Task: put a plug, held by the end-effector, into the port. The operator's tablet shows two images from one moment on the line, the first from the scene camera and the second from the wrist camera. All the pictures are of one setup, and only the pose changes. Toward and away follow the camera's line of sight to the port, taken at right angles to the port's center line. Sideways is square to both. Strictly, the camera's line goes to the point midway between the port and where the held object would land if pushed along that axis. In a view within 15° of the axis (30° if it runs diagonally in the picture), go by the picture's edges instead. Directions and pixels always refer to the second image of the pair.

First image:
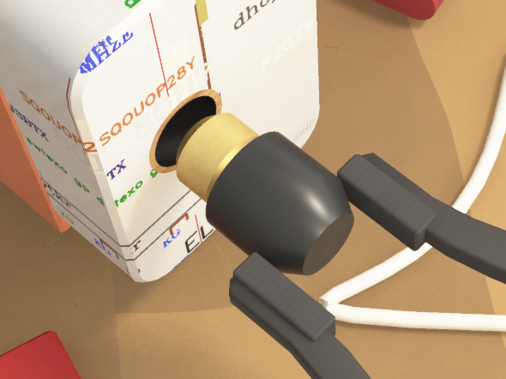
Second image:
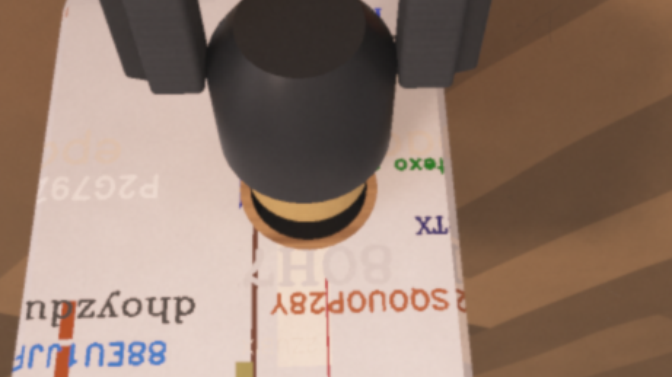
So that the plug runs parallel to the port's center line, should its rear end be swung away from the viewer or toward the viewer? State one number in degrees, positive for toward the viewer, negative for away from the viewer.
0
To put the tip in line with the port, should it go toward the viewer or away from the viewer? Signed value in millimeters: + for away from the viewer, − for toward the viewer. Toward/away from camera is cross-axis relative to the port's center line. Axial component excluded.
0
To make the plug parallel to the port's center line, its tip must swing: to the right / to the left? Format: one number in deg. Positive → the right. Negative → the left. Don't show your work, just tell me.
0
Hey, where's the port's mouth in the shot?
(308, 187)

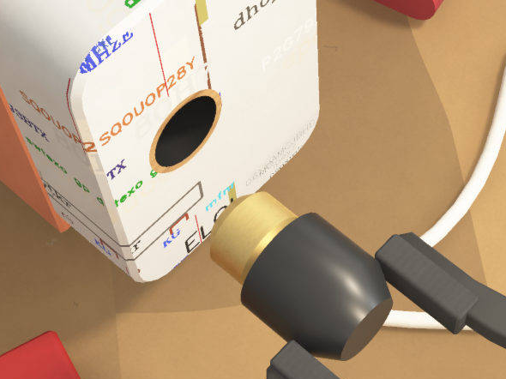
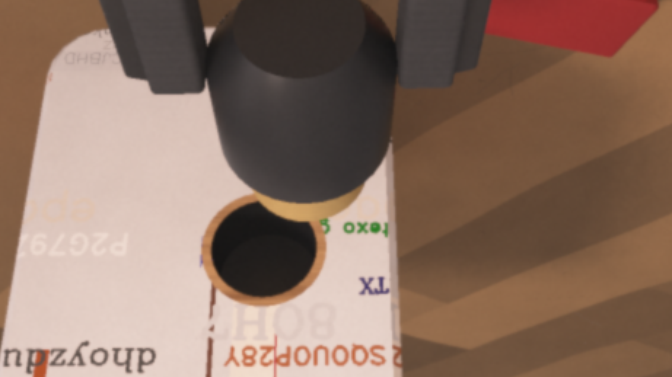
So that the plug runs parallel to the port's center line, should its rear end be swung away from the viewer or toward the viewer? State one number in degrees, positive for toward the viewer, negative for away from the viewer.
0
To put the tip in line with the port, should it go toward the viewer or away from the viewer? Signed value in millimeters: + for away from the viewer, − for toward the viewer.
-1
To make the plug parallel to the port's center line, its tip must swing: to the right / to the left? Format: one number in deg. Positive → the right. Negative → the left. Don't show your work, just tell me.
0
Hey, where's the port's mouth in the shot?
(264, 247)

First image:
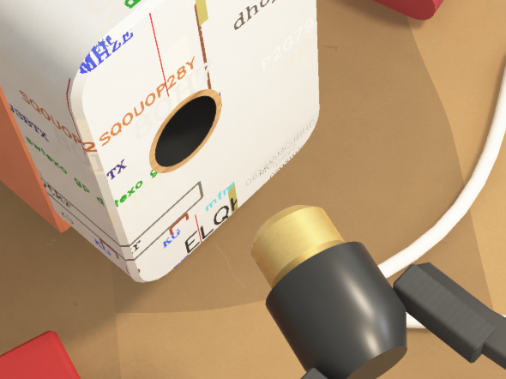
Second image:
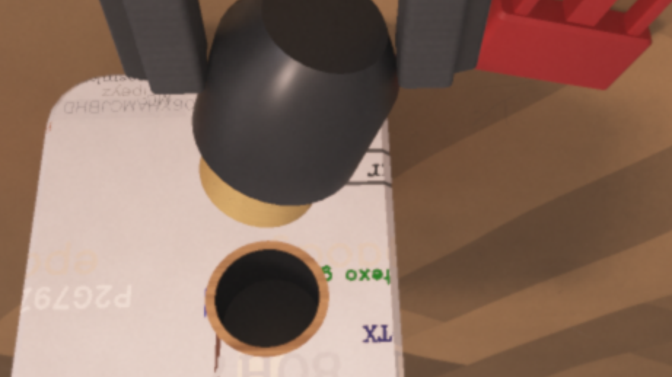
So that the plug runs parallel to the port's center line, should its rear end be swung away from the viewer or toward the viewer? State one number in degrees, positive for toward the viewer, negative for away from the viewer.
1
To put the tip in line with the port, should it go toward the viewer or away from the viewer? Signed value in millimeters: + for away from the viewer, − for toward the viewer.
-7
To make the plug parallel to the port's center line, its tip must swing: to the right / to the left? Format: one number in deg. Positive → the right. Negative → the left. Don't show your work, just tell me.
18
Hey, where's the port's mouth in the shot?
(267, 297)

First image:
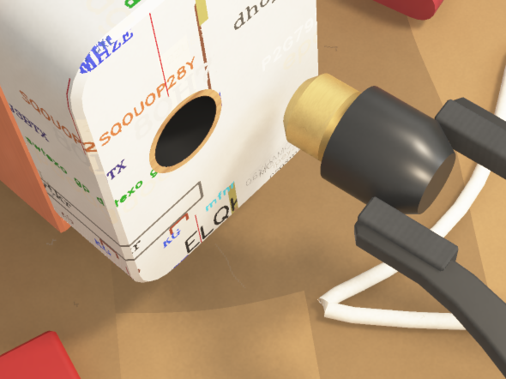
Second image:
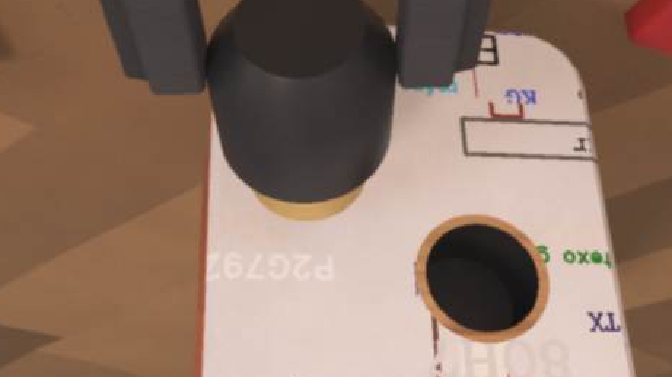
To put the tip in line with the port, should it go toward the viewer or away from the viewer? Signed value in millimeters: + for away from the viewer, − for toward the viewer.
0
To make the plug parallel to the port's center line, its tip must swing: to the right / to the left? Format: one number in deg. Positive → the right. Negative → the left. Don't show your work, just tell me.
-7
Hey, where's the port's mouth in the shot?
(482, 276)

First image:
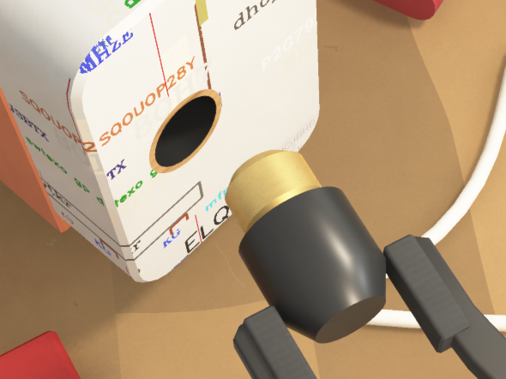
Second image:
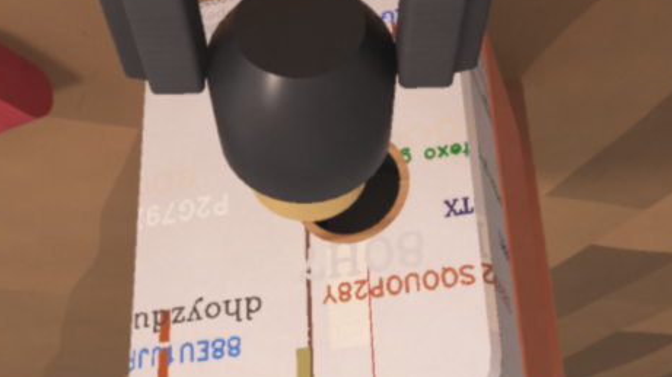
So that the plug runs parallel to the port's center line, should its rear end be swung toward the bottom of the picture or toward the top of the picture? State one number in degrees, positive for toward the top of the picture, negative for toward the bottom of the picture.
-4
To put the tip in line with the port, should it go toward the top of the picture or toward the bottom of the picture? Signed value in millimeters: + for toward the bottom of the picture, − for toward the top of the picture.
-7
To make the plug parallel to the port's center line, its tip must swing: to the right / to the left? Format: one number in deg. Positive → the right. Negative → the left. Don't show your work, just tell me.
18
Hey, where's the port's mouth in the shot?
(350, 186)

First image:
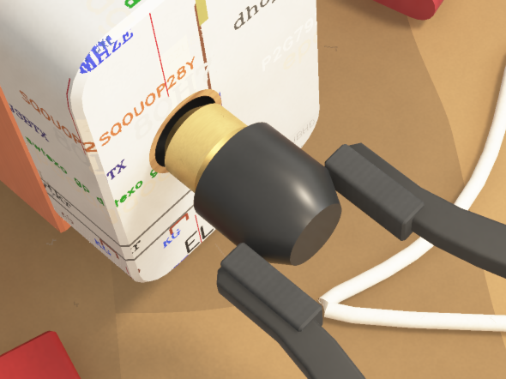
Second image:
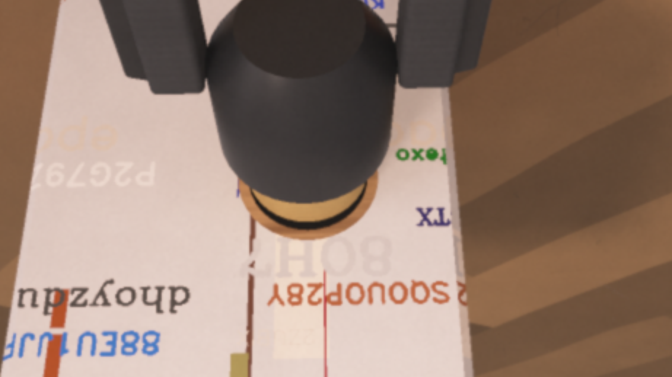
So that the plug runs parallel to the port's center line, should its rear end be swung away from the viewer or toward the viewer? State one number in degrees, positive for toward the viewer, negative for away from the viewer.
0
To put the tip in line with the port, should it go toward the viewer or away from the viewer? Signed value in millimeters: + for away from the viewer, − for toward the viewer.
0
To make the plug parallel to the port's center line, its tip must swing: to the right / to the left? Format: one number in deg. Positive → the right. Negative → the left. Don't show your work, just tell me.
0
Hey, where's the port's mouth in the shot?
(308, 176)
